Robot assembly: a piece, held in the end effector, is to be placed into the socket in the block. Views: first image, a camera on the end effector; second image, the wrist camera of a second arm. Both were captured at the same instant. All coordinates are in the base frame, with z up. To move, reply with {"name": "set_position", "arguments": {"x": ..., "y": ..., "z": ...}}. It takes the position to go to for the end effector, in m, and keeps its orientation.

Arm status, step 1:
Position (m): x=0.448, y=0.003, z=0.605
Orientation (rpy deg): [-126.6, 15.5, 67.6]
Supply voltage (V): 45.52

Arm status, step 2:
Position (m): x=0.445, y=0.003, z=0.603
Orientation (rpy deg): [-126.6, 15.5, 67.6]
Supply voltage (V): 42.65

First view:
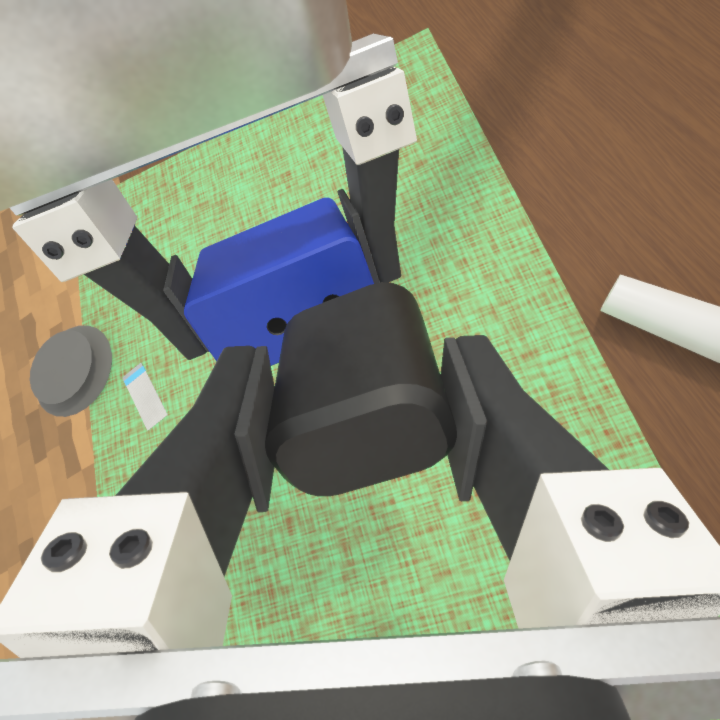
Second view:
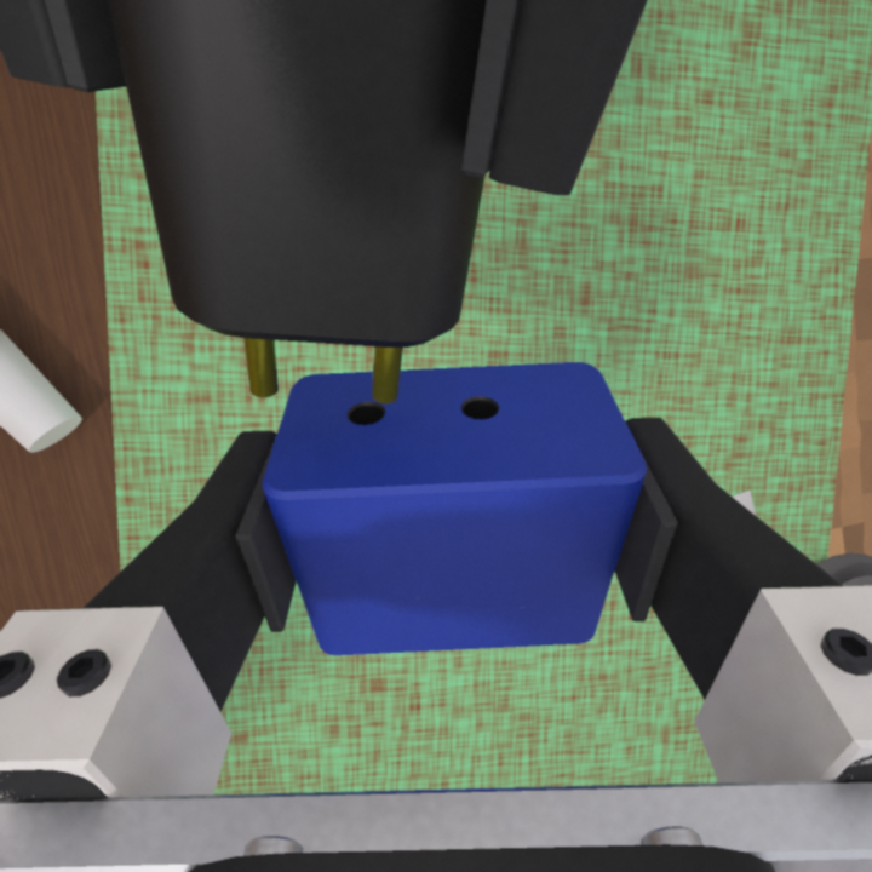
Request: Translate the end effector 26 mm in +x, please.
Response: {"name": "set_position", "arguments": {"x": 0.471, "y": 0.003, "z": 0.603}}
